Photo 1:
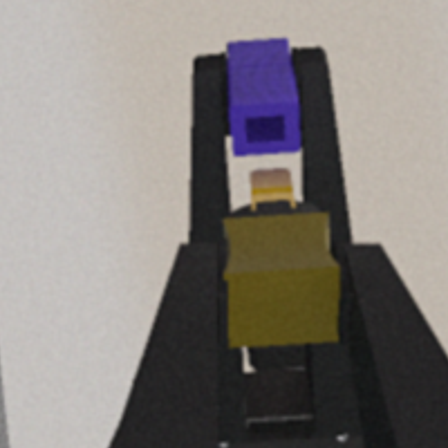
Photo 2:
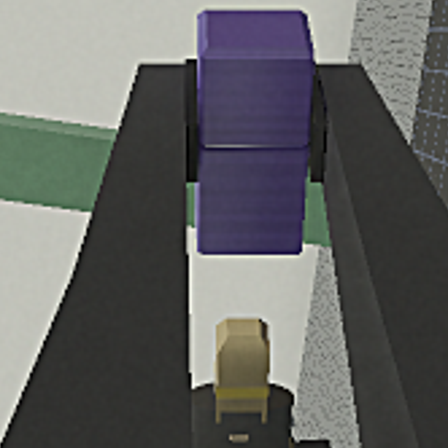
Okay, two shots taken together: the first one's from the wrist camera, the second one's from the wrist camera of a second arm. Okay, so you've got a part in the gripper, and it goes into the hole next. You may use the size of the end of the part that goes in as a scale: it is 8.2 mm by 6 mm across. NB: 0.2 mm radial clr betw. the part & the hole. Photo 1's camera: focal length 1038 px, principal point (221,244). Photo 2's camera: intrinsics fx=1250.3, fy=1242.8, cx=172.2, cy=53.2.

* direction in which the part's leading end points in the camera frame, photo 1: [0.00, -0.49, 0.87]
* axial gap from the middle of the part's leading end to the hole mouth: 19 mm
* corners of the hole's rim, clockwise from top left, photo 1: (244,118), (284,115), (285,140), (246,143)
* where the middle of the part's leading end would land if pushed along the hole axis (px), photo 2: (247,227)
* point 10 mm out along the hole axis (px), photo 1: (267,153)
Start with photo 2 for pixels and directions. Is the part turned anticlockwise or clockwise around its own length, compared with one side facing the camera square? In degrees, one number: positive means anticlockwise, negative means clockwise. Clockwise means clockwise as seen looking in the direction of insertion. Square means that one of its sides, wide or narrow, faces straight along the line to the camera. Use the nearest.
-5
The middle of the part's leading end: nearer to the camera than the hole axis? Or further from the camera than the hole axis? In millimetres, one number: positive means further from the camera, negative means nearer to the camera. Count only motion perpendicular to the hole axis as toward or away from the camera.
0
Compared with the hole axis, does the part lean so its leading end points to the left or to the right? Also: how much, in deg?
0 degrees
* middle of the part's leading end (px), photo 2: (243,326)
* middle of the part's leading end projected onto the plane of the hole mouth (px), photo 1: (265,129)
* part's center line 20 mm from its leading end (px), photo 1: (274,222)
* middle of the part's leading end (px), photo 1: (269,176)
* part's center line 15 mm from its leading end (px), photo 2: (240,388)
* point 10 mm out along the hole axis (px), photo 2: (245,279)
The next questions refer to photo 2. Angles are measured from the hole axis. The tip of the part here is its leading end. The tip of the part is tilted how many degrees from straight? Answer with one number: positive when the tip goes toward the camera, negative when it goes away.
+7°
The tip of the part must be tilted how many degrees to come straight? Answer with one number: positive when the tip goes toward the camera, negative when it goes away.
-7°
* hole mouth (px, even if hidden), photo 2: (247,226)
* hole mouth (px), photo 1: (265,129)
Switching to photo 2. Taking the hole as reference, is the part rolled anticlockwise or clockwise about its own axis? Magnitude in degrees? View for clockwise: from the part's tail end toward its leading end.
0 degrees
